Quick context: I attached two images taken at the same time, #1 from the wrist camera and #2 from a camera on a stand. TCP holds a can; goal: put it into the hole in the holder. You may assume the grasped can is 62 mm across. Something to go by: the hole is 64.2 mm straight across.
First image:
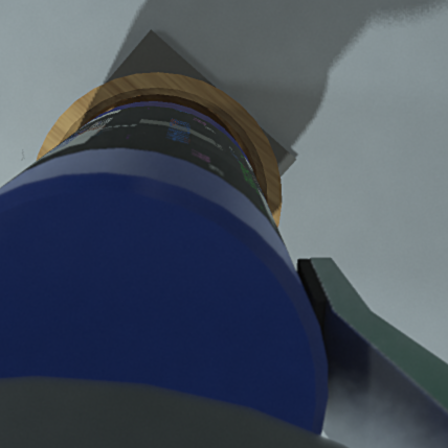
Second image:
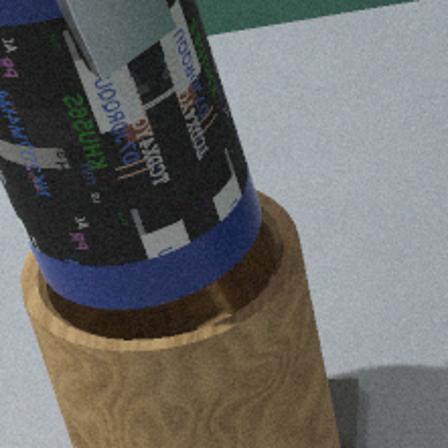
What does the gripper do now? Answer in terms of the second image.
Swing the can's back end 4.5° right, pivoting on its leading end. Shift the can 0.8 mm right. Then guide it straight in.
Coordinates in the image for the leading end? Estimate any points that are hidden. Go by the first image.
x=153, y=205
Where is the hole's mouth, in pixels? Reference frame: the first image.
x=156, y=199
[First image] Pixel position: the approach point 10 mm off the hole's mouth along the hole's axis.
x=155, y=204
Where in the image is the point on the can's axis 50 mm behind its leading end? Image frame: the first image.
x=139, y=256
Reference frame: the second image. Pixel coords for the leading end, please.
x=153, y=239
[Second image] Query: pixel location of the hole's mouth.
x=161, y=259
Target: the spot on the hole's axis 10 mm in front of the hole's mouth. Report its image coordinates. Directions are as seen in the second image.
x=154, y=231
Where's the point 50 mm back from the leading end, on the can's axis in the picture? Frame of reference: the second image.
x=97, y=91
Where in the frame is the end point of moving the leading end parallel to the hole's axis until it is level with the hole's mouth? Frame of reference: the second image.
x=158, y=259
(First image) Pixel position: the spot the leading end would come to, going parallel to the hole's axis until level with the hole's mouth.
x=154, y=201
